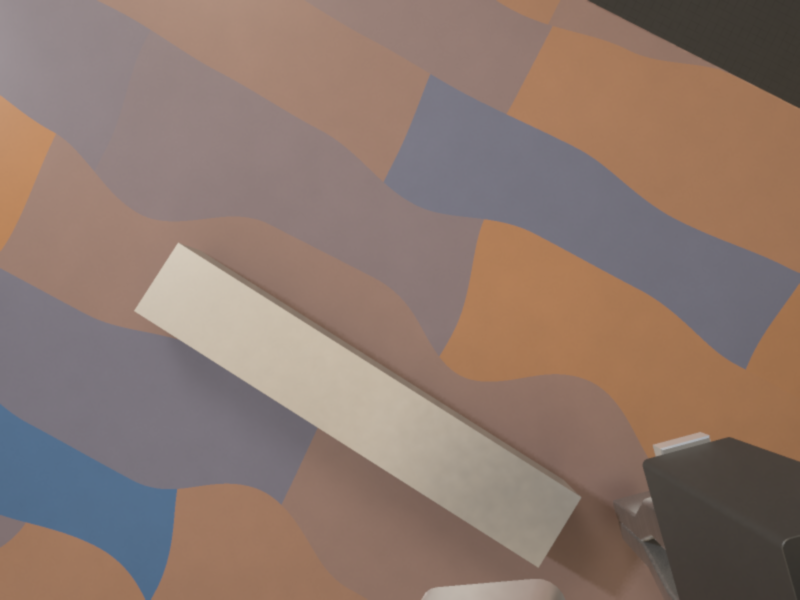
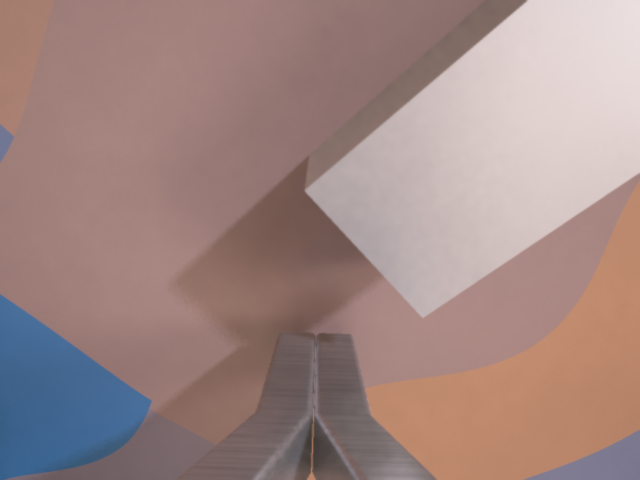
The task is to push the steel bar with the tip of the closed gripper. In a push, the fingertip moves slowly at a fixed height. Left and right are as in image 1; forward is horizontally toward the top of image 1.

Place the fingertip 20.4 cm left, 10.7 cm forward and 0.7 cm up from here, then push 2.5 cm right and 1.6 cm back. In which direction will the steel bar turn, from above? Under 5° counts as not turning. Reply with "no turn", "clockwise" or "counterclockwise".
no turn
